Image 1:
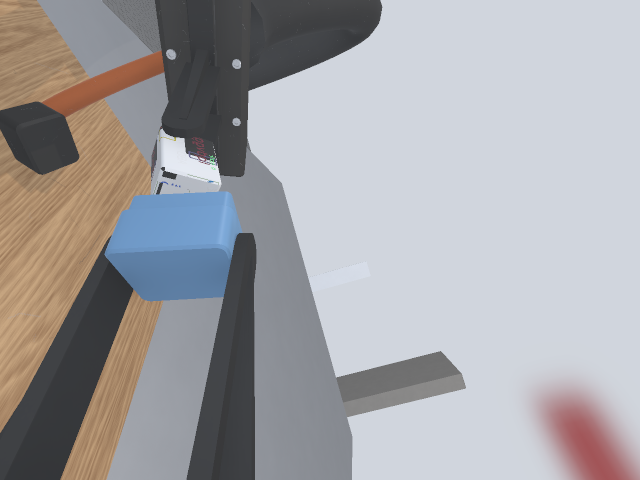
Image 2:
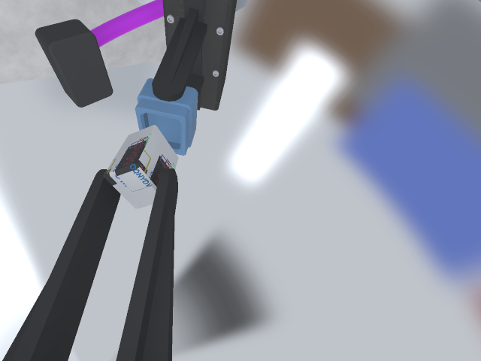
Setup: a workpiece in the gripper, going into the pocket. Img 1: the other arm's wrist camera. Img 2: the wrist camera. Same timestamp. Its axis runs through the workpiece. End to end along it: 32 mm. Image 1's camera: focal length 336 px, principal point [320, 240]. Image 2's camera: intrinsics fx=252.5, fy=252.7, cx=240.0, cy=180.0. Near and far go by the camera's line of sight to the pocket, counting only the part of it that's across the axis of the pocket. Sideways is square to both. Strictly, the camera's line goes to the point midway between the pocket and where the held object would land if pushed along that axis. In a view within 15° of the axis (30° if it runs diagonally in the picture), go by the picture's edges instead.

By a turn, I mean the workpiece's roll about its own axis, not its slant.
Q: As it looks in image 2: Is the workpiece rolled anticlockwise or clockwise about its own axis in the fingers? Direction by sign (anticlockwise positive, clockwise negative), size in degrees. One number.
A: 21
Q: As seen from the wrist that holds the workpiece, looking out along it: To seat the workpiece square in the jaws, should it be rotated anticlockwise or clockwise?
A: clockwise
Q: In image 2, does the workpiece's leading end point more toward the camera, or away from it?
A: away
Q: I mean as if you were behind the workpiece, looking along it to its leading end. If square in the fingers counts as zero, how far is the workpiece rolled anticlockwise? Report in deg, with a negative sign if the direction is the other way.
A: 21
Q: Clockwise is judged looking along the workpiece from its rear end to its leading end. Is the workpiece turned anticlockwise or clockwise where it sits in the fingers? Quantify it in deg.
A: 21° anticlockwise
